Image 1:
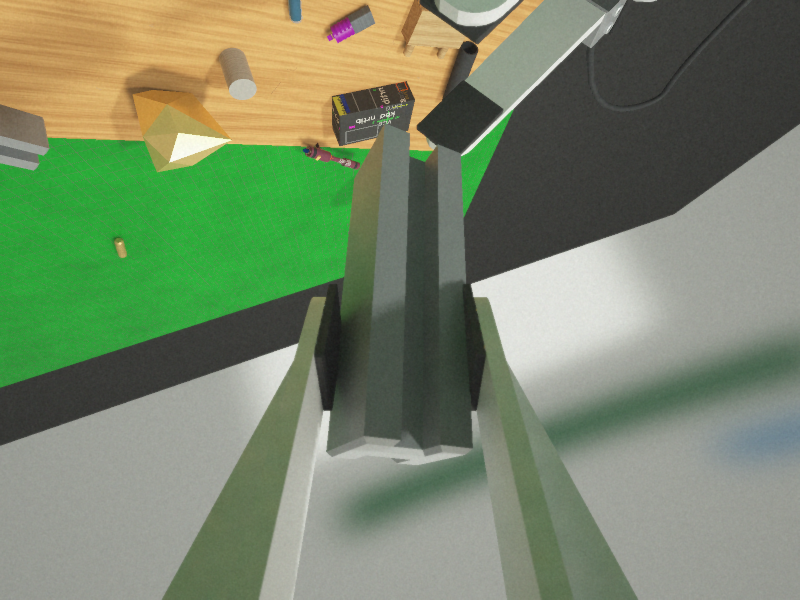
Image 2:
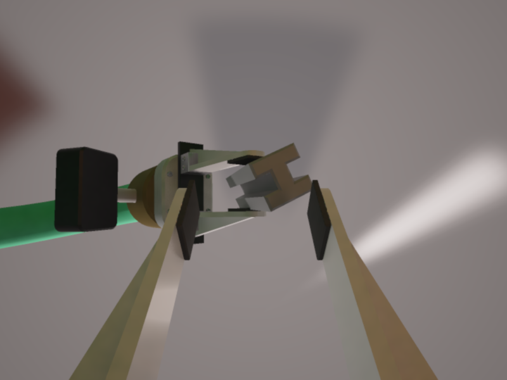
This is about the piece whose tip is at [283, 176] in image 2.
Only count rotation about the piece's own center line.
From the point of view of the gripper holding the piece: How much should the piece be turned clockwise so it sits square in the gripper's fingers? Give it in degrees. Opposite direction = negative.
-25
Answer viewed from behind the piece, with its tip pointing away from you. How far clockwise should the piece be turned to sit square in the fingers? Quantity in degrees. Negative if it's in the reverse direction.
-25
